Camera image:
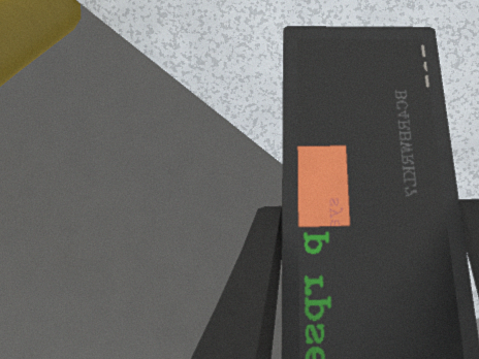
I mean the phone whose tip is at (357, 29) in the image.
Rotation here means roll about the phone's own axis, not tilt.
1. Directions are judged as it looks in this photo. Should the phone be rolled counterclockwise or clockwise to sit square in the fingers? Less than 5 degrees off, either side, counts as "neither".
counterclockwise

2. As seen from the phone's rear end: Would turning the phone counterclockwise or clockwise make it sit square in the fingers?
counterclockwise

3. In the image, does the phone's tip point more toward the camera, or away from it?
away

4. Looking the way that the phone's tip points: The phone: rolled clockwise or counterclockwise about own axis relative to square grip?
clockwise
